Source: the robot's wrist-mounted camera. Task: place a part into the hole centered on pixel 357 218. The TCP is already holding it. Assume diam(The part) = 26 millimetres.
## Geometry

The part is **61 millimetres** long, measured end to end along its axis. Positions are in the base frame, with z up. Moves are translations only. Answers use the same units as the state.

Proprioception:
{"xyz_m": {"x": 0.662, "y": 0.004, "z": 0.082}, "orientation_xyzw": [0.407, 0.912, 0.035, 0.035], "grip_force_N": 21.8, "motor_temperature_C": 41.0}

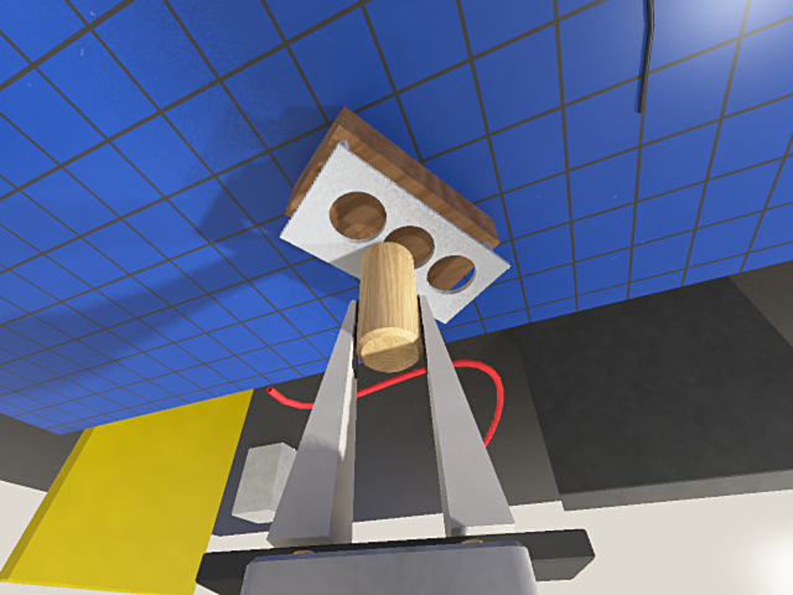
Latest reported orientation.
[0.407, 0.912, 0.035, 0.035]
